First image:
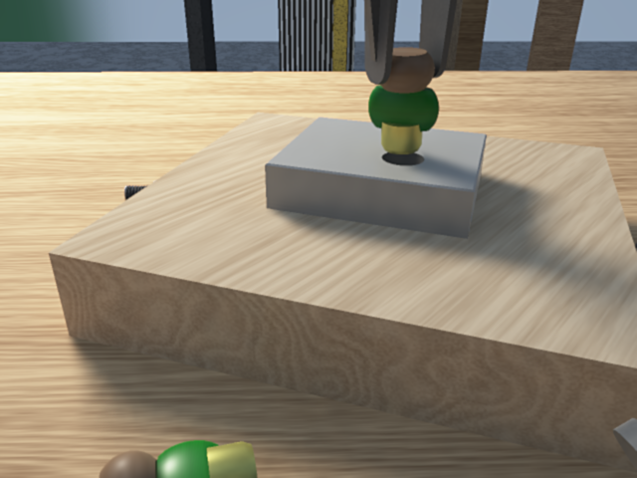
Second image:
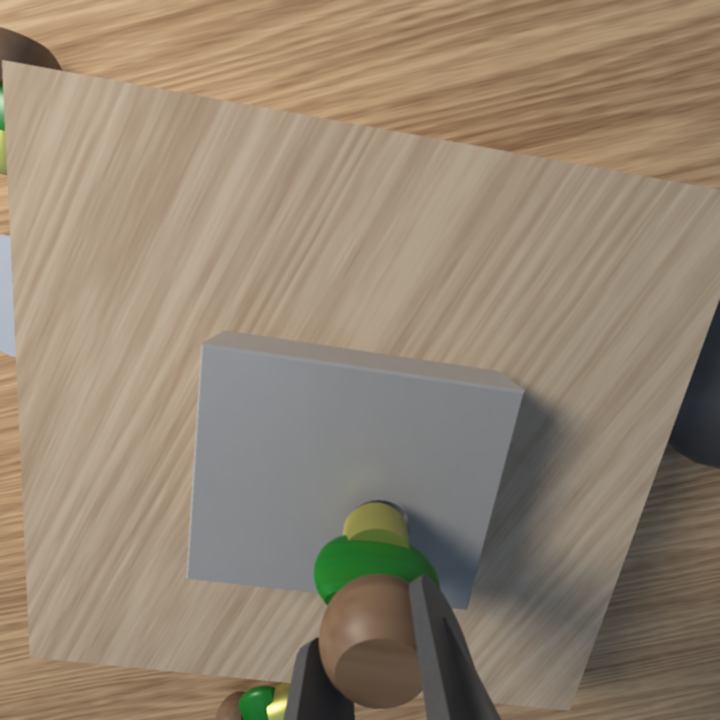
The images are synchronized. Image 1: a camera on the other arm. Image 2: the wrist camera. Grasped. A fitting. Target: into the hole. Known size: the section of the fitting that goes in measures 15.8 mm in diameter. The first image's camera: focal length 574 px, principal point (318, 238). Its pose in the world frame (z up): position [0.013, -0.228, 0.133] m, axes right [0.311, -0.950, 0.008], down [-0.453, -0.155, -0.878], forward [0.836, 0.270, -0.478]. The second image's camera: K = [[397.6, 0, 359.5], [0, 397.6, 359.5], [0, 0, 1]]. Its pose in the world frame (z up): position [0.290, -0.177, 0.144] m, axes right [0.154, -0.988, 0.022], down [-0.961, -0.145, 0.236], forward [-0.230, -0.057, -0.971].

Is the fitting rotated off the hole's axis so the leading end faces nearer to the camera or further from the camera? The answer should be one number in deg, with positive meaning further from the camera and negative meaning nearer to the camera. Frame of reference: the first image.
1
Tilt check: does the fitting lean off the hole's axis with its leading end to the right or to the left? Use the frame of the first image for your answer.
right
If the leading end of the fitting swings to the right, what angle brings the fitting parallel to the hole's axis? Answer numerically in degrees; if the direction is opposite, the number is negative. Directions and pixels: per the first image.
-2
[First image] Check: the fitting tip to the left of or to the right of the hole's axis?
left
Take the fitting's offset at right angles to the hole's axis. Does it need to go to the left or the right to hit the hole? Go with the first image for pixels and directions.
right
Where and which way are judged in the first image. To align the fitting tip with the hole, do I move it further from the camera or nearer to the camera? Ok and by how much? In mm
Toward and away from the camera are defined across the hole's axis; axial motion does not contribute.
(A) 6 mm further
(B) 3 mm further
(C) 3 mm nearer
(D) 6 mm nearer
C
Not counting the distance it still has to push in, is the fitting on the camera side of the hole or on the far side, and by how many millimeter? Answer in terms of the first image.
On the far side, 3 mm.
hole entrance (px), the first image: (403, 158)
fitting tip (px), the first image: (401, 148)
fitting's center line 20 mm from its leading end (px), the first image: (403, 97)
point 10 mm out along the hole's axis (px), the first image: (405, 133)
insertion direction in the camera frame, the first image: [-0.01, 0.88, 0.48]
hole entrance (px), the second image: (378, 528)
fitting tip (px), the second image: (374, 525)
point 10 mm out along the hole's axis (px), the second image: (381, 555)
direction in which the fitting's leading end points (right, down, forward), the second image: [0.01, -0.26, 0.97]
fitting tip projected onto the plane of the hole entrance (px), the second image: (374, 518)
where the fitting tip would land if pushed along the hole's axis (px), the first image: (400, 155)
